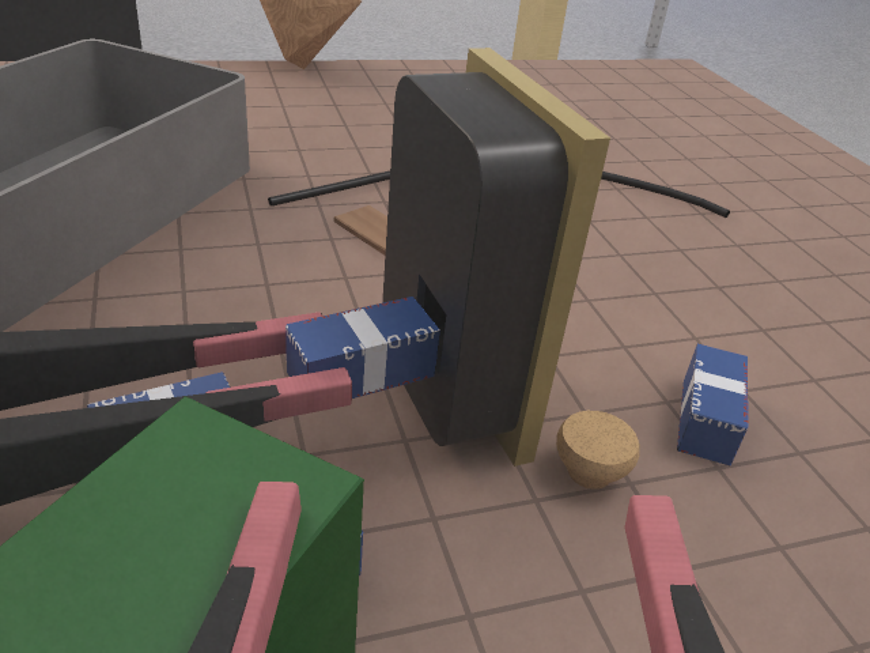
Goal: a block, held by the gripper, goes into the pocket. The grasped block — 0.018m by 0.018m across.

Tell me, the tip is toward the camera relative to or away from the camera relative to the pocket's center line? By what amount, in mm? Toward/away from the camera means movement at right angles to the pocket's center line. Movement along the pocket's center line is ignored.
2.8 mm away

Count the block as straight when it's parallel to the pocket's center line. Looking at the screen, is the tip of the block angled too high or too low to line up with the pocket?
Too high

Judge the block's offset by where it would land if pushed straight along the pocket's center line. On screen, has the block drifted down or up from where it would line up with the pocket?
Down

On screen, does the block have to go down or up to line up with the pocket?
Up

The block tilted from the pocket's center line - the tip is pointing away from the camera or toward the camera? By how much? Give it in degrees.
5° away

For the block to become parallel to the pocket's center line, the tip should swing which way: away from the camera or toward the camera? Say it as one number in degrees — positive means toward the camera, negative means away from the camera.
5
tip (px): (424, 336)
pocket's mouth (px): (429, 323)
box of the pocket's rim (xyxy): [416, 281, 443, 366]
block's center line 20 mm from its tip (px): (364, 350)
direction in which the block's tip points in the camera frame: [0.88, -0.21, 0.42]
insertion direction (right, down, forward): [0.93, -0.15, 0.34]
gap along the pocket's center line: 1.1 mm
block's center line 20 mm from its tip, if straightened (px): (361, 346)
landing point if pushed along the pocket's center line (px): (427, 335)
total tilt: 6°
